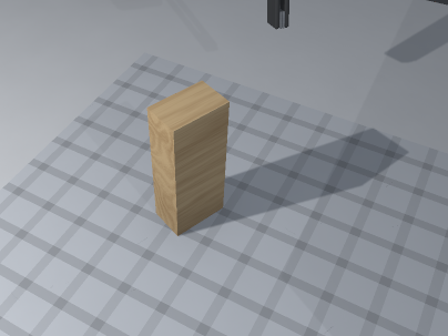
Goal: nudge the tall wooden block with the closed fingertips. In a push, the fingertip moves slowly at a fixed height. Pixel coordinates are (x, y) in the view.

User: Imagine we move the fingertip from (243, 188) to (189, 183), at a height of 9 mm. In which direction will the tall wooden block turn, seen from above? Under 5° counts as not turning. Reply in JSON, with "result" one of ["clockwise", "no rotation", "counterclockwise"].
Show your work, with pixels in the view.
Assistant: In the view, it goes mostly left.
The center of mass is at (189, 163). Projected to the push's height, it's at (189, 203).
The push's line passes above the center of mass.
Pushing left, above the center of mass, turns it counterclockwise.
Answer: {"result": "counterclockwise"}
